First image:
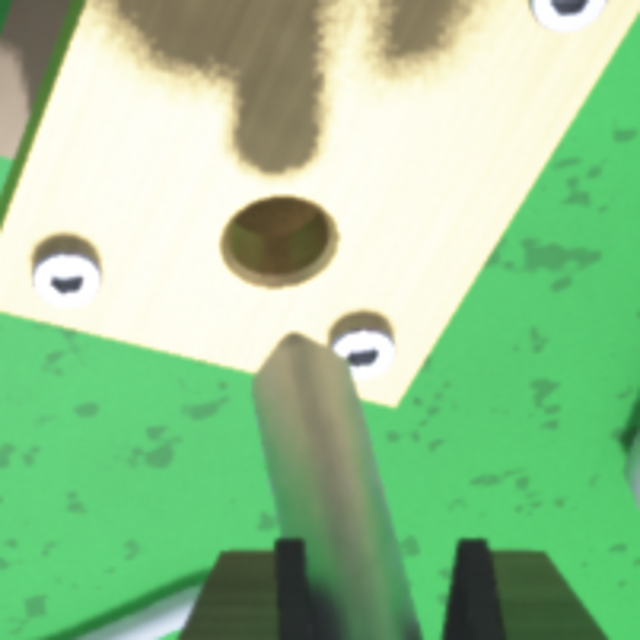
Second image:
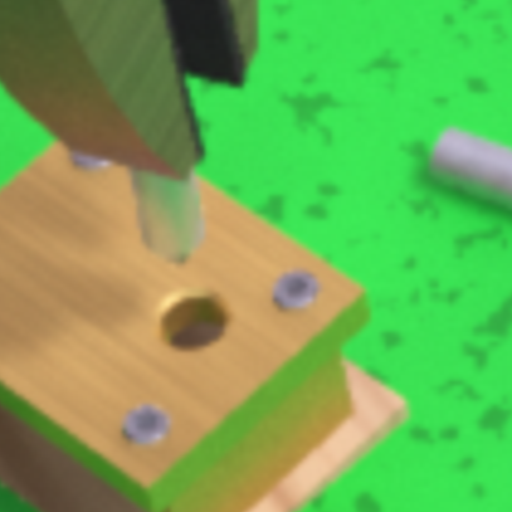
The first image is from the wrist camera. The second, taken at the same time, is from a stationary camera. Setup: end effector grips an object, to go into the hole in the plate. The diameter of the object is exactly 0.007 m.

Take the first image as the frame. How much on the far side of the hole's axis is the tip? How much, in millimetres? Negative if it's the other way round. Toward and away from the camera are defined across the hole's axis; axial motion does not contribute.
0
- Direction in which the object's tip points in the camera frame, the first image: [-0.11, -0.70, 0.71]
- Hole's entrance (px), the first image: x=279, y=242
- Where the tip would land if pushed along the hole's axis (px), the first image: x=280, y=243
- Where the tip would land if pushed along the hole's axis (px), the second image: x=193, y=318
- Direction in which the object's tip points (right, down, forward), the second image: [0.09, 0.69, 0.72]
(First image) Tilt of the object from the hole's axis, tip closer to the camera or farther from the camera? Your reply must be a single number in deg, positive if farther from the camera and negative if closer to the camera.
-1
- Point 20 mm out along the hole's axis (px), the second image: x=164, y=206
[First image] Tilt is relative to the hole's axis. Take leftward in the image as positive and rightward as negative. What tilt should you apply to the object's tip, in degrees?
-4°
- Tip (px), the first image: x=292, y=341
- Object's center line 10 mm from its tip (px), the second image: x=166, y=197
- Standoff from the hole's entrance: 11 mm
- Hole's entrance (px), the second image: x=191, y=319
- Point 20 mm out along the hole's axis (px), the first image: x=303, y=435
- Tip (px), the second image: x=178, y=259
